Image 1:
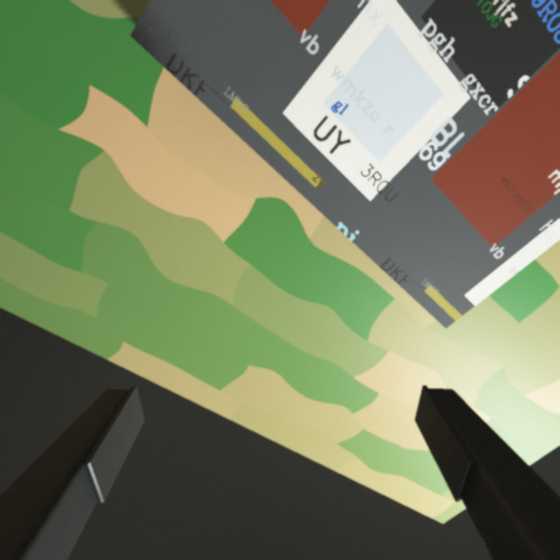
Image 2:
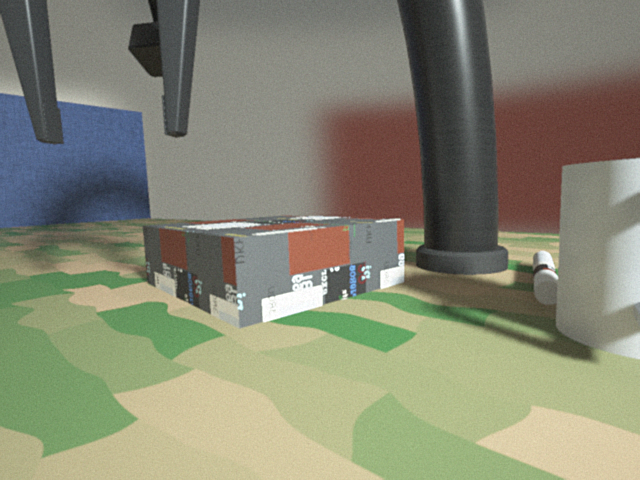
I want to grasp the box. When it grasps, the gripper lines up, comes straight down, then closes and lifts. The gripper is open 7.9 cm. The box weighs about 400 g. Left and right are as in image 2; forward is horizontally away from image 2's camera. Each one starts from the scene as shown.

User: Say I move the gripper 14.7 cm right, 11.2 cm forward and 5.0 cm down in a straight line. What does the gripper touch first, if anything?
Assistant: Nothing

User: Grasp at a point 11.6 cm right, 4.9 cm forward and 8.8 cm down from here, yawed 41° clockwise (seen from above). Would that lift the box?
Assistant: No

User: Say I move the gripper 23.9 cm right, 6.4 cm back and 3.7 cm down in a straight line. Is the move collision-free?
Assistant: No

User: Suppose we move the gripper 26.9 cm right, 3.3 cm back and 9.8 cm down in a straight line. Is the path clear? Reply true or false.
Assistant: false
